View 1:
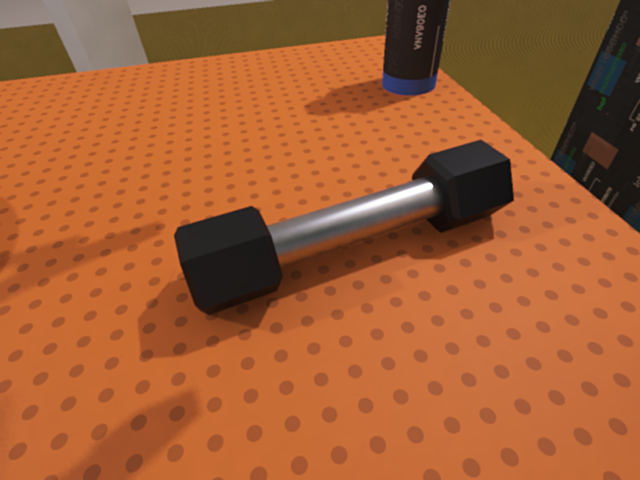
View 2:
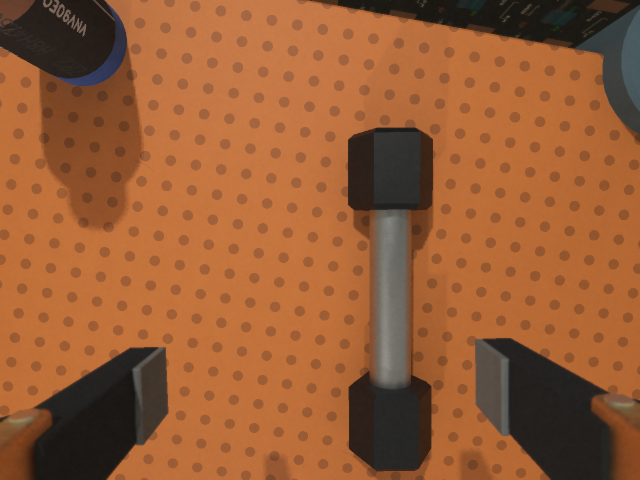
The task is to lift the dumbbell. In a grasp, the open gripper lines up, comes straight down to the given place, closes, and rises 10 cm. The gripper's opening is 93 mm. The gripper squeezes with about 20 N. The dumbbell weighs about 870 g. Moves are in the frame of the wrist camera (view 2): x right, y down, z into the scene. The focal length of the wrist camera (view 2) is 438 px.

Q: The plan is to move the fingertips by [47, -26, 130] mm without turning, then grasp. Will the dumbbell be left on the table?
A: No.

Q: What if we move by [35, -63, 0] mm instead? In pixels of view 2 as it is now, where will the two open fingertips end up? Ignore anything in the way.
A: [282, 171] and [589, 163]
